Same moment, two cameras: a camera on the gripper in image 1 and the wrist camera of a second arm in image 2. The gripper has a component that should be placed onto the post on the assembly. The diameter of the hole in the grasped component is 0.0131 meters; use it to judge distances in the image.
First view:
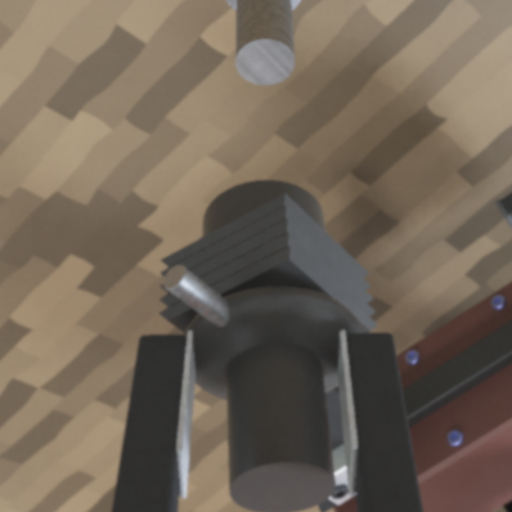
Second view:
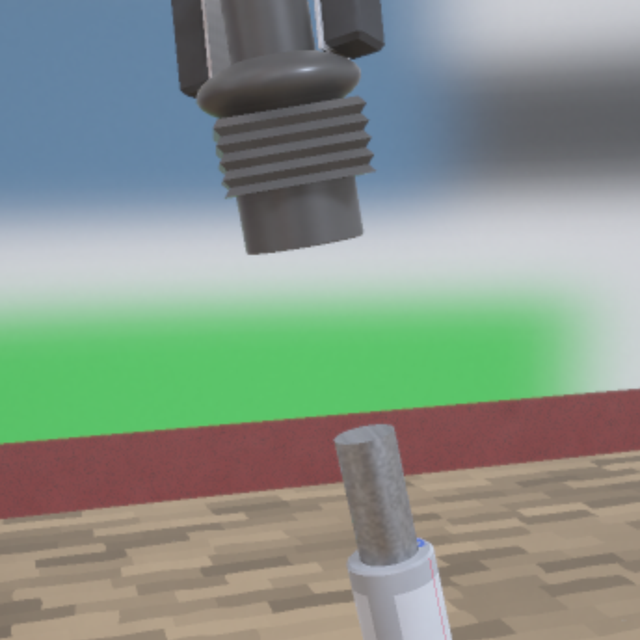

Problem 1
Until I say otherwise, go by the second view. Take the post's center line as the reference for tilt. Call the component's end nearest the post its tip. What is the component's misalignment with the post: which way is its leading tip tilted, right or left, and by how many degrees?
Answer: Left, 2.6 degrees
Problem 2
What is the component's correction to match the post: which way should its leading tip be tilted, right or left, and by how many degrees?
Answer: Right, 2.6 degrees
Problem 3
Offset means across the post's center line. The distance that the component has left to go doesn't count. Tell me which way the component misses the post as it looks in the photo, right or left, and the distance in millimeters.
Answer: Left, 3.4 millimeters
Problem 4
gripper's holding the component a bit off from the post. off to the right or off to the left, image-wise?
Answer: to the left
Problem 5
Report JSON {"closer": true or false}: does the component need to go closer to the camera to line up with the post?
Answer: {"closer": false}
